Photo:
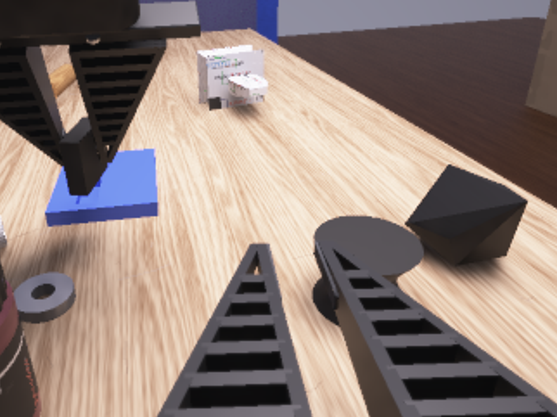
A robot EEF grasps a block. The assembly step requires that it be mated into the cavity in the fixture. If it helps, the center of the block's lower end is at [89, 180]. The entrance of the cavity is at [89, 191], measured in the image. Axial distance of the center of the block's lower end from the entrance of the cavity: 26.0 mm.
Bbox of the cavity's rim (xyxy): [75, 179, 101, 204]
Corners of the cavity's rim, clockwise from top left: [81, 180], [101, 179], [97, 202], [75, 204]
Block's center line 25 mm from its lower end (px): [82, 137]
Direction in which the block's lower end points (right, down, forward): [0.02, 0.86, 0.51]
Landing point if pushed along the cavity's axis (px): [96, 224]
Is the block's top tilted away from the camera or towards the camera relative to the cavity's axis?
Towards
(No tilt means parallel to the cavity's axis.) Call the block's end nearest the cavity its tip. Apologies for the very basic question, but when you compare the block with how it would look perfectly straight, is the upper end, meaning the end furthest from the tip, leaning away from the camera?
No
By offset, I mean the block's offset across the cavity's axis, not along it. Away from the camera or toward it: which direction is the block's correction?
Away from the camera.
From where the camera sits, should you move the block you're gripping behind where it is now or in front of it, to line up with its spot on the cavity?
Behind
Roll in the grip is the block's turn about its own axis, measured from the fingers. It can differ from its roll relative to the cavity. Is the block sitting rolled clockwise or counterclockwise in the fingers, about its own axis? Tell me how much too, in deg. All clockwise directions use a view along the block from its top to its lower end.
Clockwise, 18°
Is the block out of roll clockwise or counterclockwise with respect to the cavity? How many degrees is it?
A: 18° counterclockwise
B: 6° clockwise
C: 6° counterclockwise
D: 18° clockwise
D
